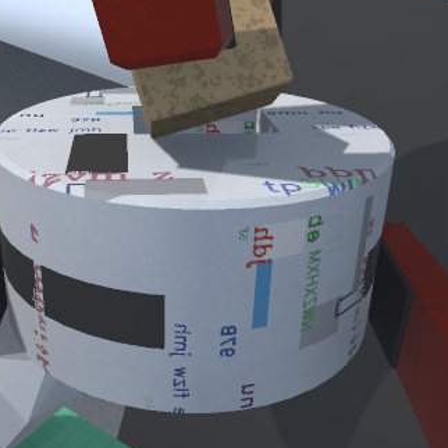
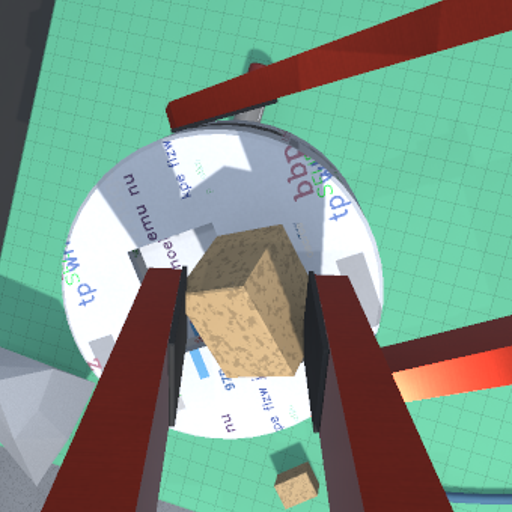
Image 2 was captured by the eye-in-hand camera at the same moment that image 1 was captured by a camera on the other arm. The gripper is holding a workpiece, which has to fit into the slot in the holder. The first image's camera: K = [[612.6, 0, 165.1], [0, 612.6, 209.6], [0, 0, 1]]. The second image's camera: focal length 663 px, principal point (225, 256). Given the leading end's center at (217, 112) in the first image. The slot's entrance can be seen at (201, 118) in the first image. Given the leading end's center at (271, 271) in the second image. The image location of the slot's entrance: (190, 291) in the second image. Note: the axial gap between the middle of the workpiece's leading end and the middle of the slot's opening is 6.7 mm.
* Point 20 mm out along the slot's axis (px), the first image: (204, 17)
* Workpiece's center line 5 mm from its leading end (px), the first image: (208, 84)
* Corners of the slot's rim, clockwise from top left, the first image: (132, 106), (257, 105), (280, 132), (133, 134)
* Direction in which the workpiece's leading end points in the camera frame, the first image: [0.29, 0.96, -0.05]
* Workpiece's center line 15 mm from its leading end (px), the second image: (245, 317)
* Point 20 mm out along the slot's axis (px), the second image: (175, 321)
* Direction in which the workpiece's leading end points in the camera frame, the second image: [0.41, -0.60, 0.68]
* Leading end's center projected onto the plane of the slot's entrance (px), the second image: (273, 263)
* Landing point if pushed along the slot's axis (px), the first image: (215, 149)

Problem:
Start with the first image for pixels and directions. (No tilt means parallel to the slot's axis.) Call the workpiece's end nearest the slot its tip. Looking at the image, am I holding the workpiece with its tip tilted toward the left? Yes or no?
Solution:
No

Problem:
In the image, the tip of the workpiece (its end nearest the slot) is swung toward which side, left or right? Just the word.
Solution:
right

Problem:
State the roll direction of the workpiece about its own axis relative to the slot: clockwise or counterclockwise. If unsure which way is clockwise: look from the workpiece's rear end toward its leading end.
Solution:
Counterclockwise

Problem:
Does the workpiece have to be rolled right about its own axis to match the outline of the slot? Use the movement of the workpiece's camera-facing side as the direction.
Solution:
No

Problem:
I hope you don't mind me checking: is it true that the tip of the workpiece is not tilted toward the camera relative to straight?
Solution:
No

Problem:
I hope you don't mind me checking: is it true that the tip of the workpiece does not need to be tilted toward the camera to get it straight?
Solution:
Yes

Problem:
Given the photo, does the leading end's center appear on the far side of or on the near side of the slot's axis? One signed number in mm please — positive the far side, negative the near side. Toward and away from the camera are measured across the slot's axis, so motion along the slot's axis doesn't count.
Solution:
-20.4

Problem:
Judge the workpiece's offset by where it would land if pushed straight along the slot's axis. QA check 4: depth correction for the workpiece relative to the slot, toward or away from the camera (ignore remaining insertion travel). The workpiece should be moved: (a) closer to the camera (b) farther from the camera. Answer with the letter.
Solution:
b

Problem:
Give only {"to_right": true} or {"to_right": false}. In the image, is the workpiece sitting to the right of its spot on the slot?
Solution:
{"to_right": true}

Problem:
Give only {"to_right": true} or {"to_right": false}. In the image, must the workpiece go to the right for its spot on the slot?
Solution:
{"to_right": false}

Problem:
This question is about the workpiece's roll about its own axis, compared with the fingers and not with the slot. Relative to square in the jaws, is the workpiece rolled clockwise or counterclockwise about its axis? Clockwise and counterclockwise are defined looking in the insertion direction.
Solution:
Counterclockwise

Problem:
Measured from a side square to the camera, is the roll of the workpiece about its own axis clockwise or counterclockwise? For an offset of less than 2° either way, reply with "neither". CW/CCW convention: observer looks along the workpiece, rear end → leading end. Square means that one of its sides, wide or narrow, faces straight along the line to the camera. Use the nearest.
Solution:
Counterclockwise
